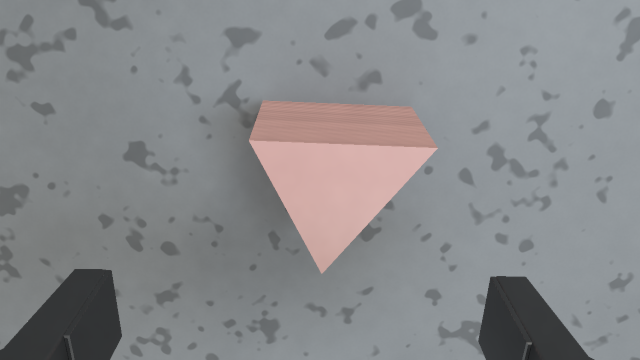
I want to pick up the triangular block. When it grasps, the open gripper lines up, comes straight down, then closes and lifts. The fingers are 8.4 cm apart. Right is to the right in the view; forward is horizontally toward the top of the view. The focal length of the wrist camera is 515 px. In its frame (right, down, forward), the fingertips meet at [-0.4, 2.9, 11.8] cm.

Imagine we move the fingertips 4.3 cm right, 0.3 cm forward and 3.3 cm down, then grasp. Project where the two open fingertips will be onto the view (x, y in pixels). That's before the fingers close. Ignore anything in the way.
[309, 220] and [600, 226]

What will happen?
A finger hits the triangular block on the way in.

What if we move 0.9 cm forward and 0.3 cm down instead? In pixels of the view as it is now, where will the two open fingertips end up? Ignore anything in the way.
[115, 264] and [484, 270]

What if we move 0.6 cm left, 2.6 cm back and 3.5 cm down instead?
[151, 301] and [420, 305]

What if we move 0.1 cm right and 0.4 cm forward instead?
[119, 289] and [490, 295]

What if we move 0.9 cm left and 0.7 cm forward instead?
[73, 276] and [450, 283]

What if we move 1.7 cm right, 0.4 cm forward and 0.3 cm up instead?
[188, 298] and [568, 305]

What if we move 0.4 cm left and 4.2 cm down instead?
[154, 217] and [430, 222]
